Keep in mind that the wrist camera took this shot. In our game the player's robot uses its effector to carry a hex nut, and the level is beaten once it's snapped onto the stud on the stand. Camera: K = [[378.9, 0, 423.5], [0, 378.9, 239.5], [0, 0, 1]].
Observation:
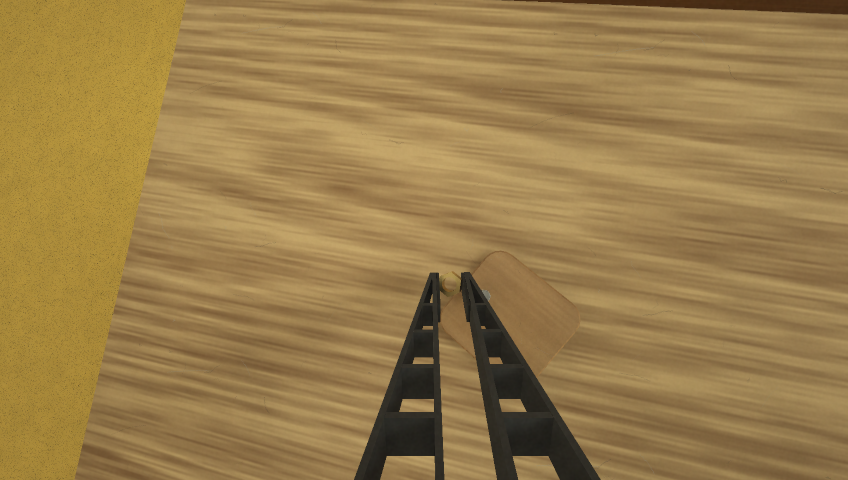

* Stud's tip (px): [483, 296]
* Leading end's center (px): [451, 283]
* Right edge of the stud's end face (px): [490, 296]
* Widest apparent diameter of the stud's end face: 13 px
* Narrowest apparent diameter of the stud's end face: 13 px
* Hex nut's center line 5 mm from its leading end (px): [449, 284]
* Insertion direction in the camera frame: [0.16, 0.10, 0.98]
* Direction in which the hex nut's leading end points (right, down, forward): [0.25, -0.01, 0.97]
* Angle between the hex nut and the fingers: 23 degrees
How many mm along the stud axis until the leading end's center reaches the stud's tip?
Unclear when looking along the axis: probably 0 to 19 mm. A look from the side would settle it.
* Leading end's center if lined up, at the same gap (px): [483, 297]
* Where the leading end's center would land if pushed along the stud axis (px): [452, 283]
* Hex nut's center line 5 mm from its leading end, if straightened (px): [450, 283]
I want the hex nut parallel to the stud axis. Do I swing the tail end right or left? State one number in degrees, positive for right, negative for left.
5
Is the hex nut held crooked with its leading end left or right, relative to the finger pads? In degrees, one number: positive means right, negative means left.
13
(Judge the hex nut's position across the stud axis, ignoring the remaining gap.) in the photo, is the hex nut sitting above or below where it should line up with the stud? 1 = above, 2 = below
1
